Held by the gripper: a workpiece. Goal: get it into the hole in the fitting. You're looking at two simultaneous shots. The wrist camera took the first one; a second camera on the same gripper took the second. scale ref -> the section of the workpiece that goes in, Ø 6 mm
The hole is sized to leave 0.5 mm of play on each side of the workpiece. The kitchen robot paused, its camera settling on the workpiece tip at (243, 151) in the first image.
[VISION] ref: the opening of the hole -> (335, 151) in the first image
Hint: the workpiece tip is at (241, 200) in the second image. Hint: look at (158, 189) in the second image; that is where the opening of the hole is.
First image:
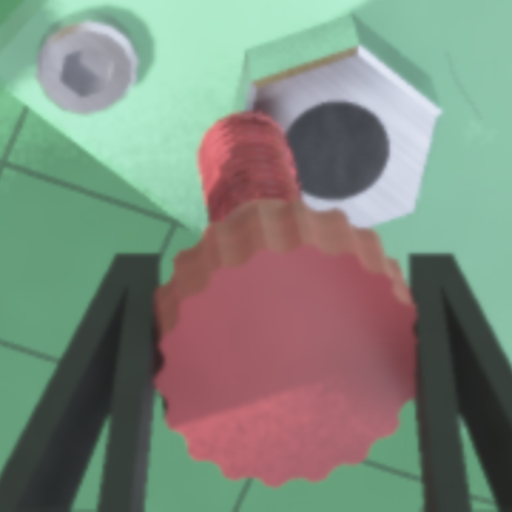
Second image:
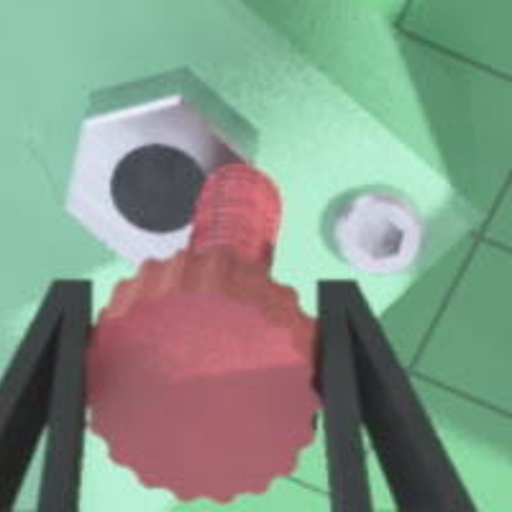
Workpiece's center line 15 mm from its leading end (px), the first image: (273, 289)
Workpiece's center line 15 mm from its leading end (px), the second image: (214, 326)
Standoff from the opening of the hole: 0.3 mm
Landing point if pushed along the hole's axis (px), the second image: (242, 197)
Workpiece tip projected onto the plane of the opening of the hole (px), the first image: (242, 148)

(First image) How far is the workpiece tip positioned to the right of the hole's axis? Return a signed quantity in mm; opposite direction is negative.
-5.8

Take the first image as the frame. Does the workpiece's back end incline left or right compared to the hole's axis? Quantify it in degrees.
3 deg right
